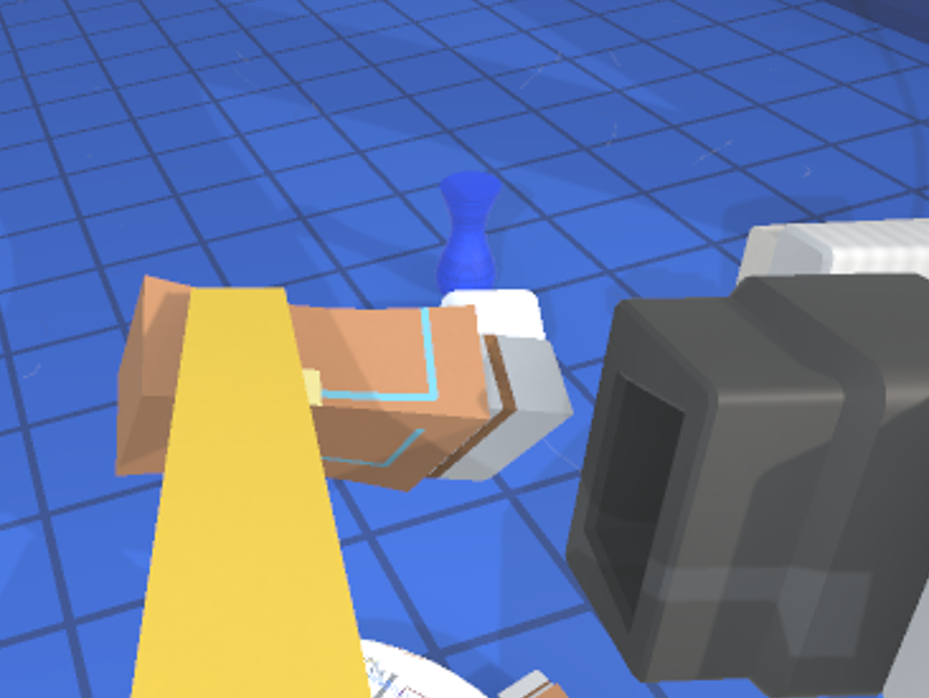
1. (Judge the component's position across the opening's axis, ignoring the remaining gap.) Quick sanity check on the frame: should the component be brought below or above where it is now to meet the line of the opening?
Below
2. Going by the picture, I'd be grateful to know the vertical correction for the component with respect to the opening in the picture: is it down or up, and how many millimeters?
Down, 6.4 mm
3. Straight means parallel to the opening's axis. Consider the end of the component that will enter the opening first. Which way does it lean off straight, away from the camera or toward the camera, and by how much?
Away from the camera, 8°
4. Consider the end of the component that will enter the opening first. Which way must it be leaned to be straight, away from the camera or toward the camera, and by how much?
Toward the camera, 8°
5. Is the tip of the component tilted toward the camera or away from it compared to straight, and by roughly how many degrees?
Away from the camera, 8°
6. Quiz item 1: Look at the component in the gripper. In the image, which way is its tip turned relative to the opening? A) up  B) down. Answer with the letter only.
B
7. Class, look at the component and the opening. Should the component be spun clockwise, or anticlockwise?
anticlockwise
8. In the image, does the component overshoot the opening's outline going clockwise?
Yes.
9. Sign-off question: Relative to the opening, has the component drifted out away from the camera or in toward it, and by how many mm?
Out away from the camera, 9.7 mm
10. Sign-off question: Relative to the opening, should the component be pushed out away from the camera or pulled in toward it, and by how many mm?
In toward the camera, 9.7 mm
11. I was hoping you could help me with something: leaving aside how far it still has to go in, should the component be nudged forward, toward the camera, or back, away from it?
forward
